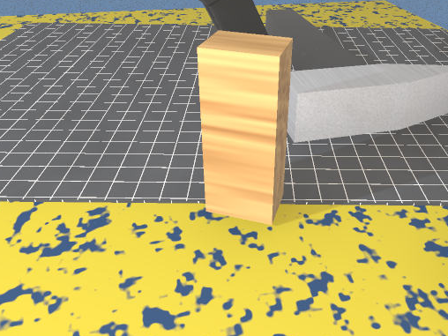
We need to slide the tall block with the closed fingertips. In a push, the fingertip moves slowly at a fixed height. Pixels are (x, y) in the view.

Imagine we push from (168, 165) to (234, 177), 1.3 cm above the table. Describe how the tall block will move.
It slides along with almost no turn.
